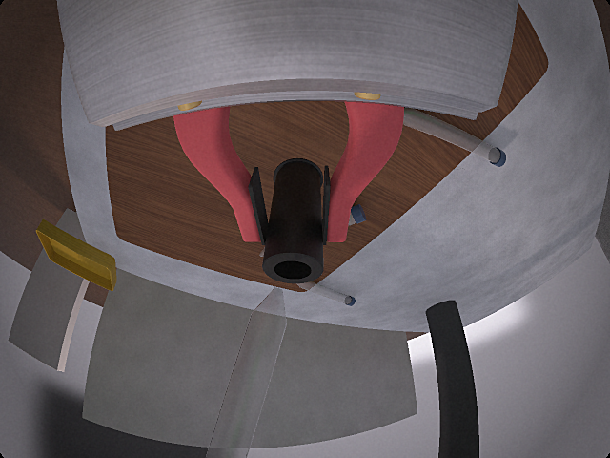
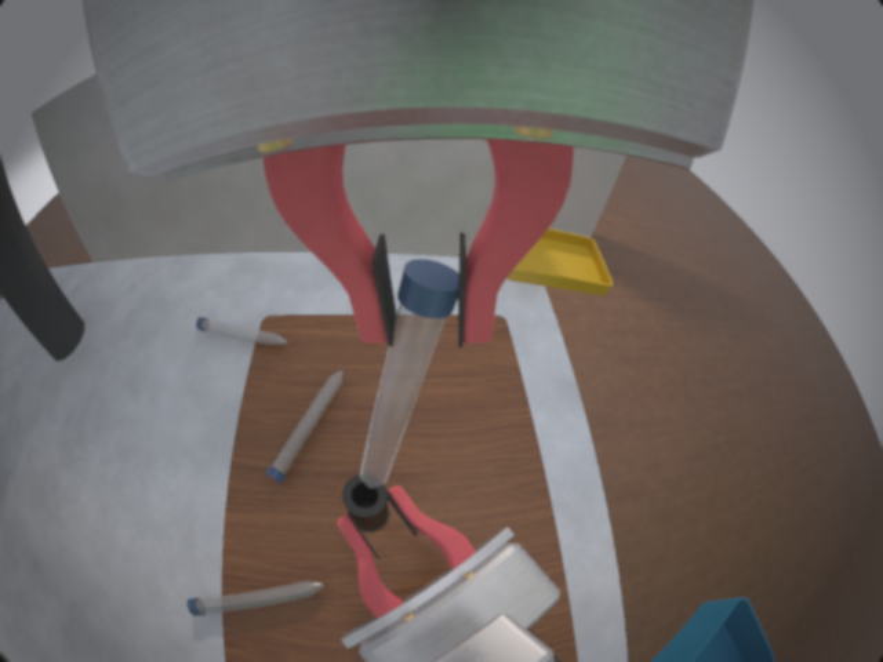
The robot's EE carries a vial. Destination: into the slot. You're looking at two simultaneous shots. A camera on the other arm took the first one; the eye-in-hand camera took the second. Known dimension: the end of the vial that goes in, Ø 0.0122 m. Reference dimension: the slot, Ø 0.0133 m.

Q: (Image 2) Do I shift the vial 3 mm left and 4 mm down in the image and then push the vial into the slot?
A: No. Swing the vial's back end 8° left and 12° down in the image, pivoting on its leading end. Then make that move, and guide it straight in.

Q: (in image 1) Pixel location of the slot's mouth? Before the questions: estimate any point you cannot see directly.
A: (292, 270)

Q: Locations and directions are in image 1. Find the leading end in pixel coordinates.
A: (278, 289)

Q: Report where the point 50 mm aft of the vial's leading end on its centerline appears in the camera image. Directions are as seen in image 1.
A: (235, 427)

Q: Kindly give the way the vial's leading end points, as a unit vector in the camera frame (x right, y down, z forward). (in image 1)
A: [0.24, -0.80, 0.55]

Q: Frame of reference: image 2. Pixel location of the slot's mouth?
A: (364, 495)

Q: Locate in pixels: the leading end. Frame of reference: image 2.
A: (371, 484)

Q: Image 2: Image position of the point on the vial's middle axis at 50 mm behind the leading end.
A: (388, 424)

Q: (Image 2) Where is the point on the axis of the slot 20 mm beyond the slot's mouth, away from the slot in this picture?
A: (362, 485)

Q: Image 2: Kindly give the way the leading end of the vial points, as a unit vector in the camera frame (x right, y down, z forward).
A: [-0.28, 0.77, 0.58]

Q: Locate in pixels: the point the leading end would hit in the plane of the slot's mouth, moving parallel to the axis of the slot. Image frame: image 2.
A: (371, 488)

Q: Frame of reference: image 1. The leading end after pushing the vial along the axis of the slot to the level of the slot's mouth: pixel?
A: (280, 272)

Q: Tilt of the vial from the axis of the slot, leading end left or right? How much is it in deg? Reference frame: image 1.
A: Right, 13°

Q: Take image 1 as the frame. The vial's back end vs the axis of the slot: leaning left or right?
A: Left
